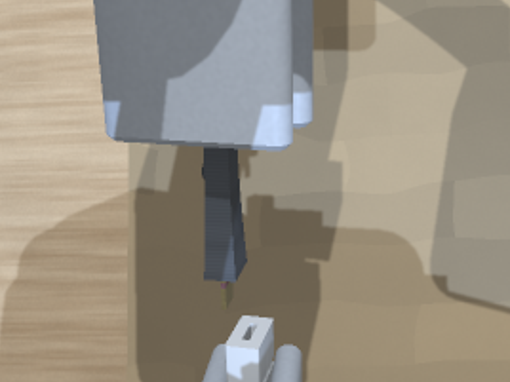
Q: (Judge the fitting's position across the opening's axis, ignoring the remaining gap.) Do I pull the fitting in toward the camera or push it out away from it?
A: Pull it in toward the camera, 1.0 mm.
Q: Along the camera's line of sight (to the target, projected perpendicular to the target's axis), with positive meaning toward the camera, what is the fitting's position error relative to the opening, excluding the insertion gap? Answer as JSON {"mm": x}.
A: {"mm": -1.0}
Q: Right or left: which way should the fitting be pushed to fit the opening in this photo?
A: It should be pushed to the right.
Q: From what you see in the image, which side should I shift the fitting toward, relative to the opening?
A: The right
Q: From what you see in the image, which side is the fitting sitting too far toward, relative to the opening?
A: The left
